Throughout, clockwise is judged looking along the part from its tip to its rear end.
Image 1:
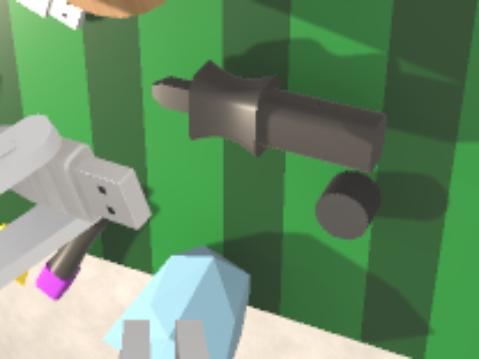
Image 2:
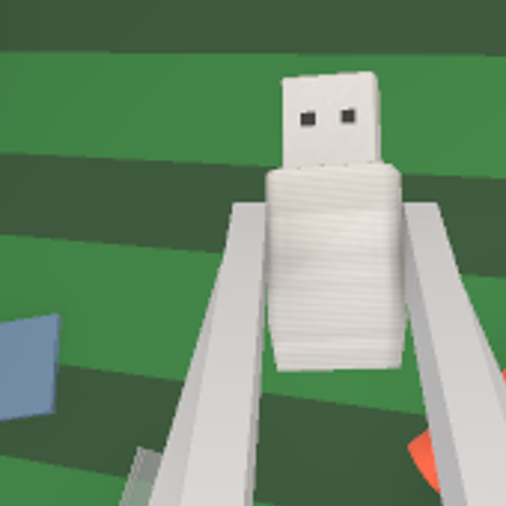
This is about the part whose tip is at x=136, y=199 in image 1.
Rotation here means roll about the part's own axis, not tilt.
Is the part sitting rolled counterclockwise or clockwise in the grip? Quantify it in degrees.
clockwise, 13 degrees
